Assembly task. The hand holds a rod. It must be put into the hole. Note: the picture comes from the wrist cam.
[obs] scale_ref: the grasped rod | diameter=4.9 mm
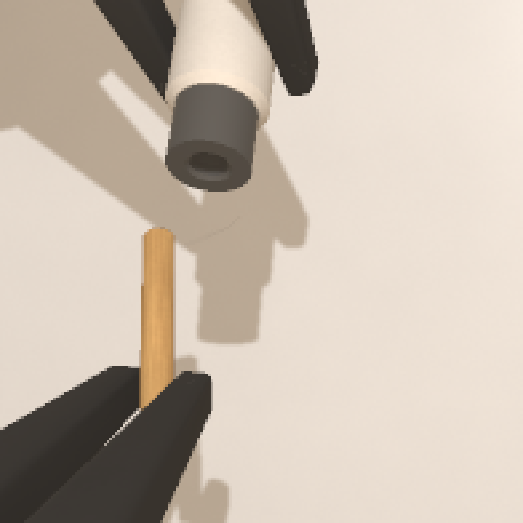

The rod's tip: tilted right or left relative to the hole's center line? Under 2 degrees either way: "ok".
left

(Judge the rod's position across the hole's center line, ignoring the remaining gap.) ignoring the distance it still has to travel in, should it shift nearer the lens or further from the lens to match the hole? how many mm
nearer the lens, 20 mm

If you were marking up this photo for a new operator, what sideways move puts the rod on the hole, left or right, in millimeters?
Right, 6 mm

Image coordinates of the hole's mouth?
(208, 167)

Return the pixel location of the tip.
(159, 234)

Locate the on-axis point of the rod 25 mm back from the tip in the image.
(157, 375)

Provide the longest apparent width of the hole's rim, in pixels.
41 px

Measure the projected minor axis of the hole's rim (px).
23 px

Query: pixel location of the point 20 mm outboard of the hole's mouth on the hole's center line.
(191, 286)

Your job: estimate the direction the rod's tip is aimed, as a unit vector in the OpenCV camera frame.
[-0.12, -0.88, 0.45]

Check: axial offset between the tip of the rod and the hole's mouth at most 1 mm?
yes

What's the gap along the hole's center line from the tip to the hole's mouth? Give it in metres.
0.000 m

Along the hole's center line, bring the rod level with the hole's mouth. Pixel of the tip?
(159, 232)
